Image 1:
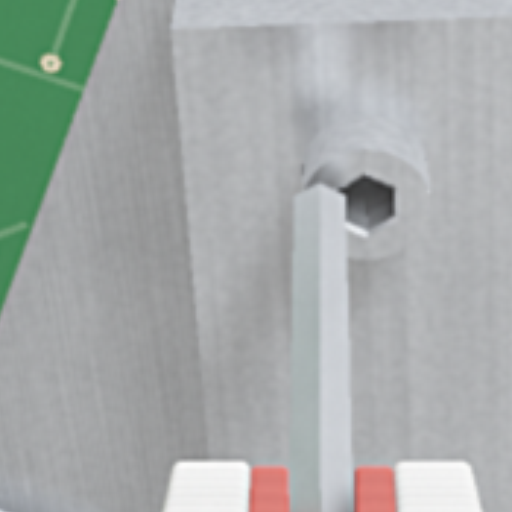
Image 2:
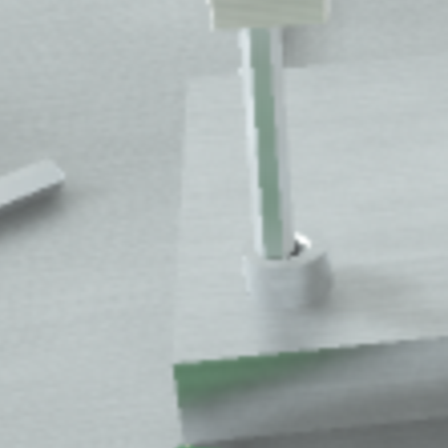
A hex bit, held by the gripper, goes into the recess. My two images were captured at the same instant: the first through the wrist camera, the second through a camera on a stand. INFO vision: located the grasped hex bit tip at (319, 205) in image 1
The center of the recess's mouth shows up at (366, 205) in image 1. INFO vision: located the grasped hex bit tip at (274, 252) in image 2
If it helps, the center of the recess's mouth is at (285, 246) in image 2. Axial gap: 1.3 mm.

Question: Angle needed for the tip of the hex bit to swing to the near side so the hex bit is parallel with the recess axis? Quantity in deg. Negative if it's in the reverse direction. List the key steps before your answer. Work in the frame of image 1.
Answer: Tip at (319, 205)
20 mm back along its center line: (320, 400)
If it were straight, that would be at (319, 386)
The difference has a component of 13.7 px to the far side
At about 13.82 px/mm, that's 13.7 / 13.82 = 1.0 mm
Its tail end leans asin(1.0 / 20) = 3° that way, so its tip points to the near side
Answer: -3
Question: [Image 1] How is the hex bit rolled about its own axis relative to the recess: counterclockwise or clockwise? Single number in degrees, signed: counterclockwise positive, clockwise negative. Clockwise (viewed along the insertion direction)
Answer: -2
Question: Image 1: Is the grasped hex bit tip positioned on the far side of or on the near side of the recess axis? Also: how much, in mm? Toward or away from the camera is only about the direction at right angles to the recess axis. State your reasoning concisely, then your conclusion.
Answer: Image 1: tip at (319, 205), recess at (366, 205)
Image 2: tip at (274, 252), recess at (285, 246)
Let g be the gap along the axis, d the offset away from image 1's camera, and s the offset to the right in image 1
s ≈ -3.2 mm
In image 1 it looks -0.1 mm out along the axis: 0.53 g + 0.85 d + 0.02 s = -0.1
In image 2 it looks -0.5 mm out along the axis: 0.86 g - 0.04 d + 0.51 s = -0.5
Solving: g = 1.3 mm, d = -0.8 mm
Answer: 0.8 mm to the near side
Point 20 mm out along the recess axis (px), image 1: (373, 384)
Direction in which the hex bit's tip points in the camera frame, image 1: [0.00, -0.51, 0.86]
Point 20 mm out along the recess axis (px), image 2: (264, 76)
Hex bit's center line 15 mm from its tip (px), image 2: (266, 123)
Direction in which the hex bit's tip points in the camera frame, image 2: [-0.01, 0.89, 0.45]
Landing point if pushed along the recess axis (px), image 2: (276, 262)
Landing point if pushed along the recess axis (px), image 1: (319, 196)
